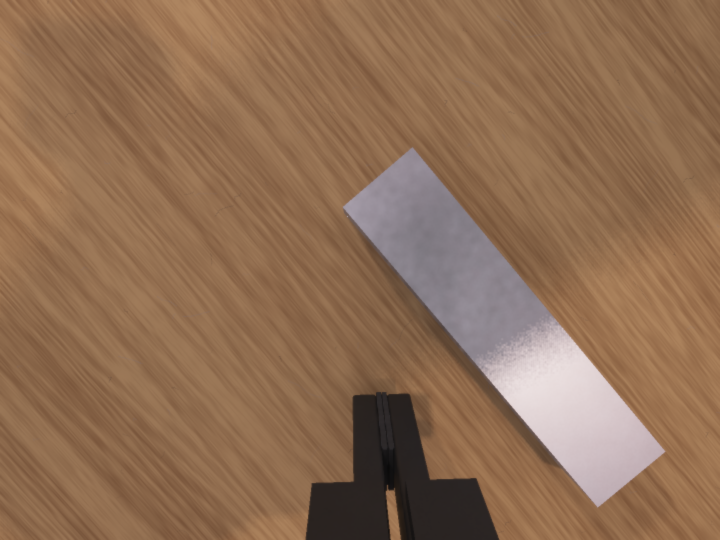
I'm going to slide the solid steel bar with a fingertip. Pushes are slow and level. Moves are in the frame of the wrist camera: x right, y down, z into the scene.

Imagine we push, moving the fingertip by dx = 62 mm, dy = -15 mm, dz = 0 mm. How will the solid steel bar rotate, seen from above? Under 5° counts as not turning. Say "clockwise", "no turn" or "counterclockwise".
counterclockwise

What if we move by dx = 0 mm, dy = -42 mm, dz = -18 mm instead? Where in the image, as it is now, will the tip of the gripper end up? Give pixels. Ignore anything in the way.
(383, 305)

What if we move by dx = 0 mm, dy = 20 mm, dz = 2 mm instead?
(381, 460)

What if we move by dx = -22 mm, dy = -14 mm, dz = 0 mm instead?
(323, 374)

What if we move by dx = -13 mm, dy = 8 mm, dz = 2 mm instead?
(348, 428)
